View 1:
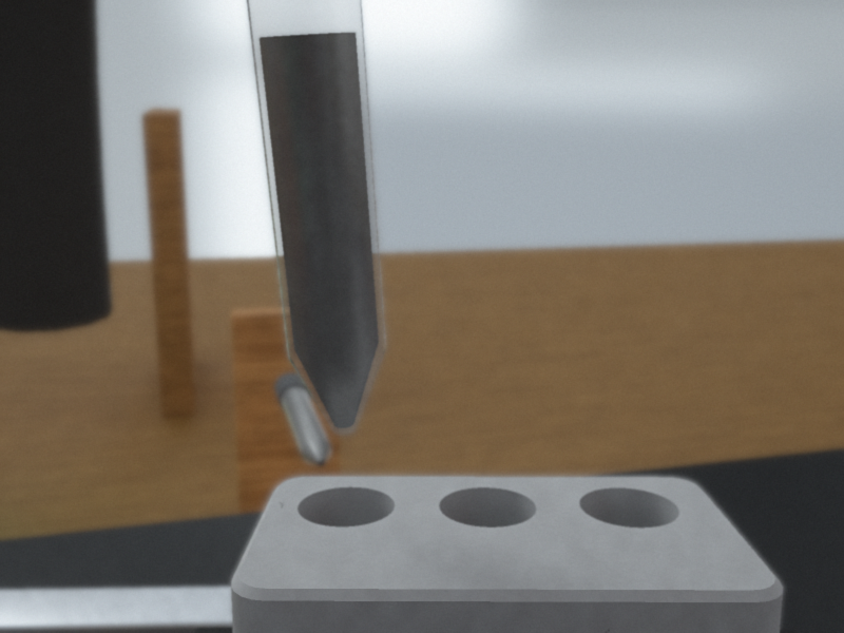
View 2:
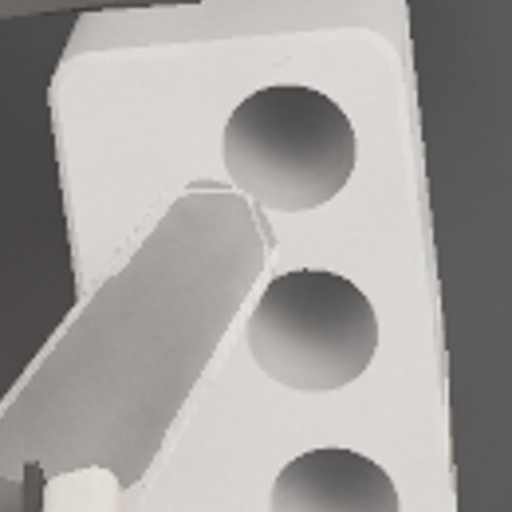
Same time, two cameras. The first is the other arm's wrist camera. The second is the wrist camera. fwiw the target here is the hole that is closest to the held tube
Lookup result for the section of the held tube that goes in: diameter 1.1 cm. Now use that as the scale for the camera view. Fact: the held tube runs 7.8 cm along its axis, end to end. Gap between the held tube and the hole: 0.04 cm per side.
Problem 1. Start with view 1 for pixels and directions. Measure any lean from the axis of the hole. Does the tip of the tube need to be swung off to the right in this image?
No.

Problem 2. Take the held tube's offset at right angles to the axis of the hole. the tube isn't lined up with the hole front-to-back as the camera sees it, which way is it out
forward, toward the camera

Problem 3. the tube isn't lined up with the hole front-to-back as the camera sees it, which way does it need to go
back, away from the camera

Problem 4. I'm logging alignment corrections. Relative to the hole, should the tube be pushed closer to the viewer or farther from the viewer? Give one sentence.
It should be pushed farther from the viewer.

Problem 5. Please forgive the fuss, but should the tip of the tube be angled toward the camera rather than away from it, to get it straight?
Yes

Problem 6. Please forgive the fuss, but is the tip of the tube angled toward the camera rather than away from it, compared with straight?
No

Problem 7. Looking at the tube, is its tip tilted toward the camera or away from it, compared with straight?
away
